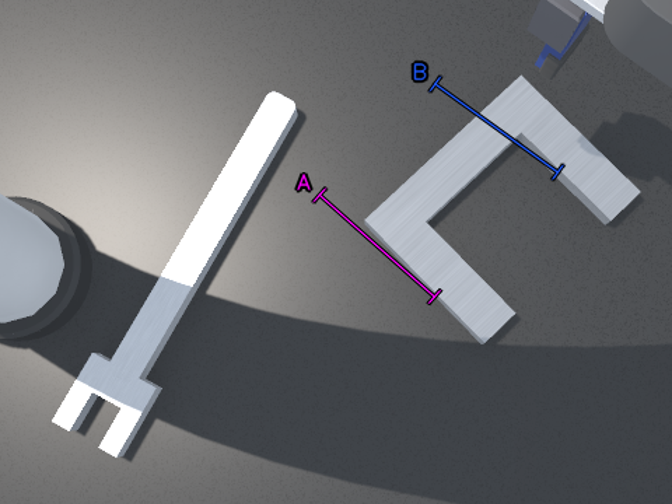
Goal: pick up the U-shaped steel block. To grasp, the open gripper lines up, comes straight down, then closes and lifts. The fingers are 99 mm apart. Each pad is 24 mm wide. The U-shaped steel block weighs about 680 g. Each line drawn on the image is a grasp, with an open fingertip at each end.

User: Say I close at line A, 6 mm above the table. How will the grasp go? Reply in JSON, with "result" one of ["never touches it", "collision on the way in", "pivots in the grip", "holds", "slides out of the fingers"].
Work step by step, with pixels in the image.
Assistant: Open fingertips: (319, 195) and (434, 296)
Way in: a finger hits the U-shaped steel block at (457, 289).
Answer: {"result": "collision on the way in"}
